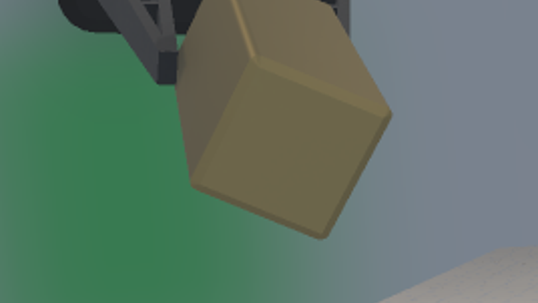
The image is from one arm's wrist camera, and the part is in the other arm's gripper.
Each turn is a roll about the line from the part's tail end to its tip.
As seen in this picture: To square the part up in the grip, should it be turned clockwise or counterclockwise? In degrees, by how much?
21° counterclockwise
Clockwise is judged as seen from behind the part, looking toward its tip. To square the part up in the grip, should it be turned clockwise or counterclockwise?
Clockwise
